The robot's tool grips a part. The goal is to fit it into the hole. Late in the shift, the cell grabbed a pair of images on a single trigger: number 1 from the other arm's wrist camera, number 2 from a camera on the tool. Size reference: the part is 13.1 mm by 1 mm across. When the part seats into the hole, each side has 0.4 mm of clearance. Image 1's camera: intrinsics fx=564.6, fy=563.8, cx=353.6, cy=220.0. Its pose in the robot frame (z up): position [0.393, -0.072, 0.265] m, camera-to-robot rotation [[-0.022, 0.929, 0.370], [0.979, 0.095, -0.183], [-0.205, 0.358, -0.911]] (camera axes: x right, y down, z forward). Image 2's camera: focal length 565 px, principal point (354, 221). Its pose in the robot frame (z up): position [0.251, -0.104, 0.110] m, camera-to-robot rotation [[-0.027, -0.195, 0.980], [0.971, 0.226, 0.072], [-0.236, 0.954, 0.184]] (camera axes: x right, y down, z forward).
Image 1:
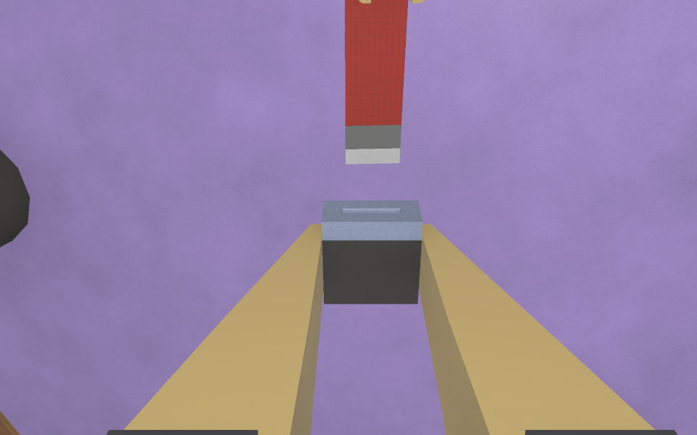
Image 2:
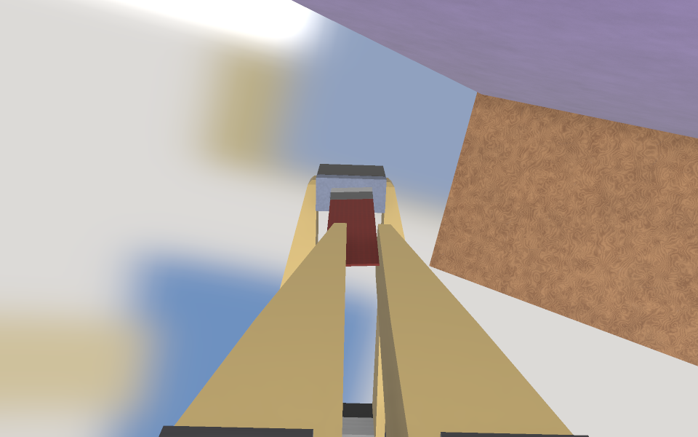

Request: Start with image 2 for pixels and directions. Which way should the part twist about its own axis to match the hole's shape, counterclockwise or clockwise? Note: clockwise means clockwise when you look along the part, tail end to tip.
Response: clockwise
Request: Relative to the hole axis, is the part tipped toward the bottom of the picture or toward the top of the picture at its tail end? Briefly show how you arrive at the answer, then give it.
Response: Tip at (351, 189)
50 mm back along its center line: (351, 259)
If it were straight, that would be at (351, 239)
The difference has a component of 20.3 px toward the bottom of the picture
At about 3.96 px/mm, that's 20.3 / 3.96 = 5.1 mm
Its tail end leans asin(5.1 / 50) = 6° that way, so its tip points toward the top of the picture
Final answer: down
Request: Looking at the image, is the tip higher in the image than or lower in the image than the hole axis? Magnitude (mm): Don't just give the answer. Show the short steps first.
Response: Tip at (351, 189), hole at (350, 195)
Gap along the axis ≈ 10.6 mm
Pushed straight in, it lands at (351, 181)
Its miss has a component of 13.9 px toward the top of the picture
Scale that way ≈ 2.86 px/mm
Offset = 13.9 / 2.86 = 4.9 mm
Final answer: higher, 4.9 mm
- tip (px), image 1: (372, 162)
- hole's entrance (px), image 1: (371, 210)
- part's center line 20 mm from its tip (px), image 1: (374, 83)
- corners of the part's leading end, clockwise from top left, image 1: (345, 162), (398, 161), (399, 163), (345, 164)
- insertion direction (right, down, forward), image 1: [0.00, 0.89, 0.46]
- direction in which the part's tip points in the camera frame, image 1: [0.00, 0.83, 0.55]
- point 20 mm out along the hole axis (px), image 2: (350, 211)
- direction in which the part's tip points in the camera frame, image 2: [0.00, -0.39, 0.92]
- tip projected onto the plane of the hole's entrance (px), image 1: (371, 202)
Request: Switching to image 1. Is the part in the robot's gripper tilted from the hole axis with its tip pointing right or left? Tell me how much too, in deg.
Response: 0°
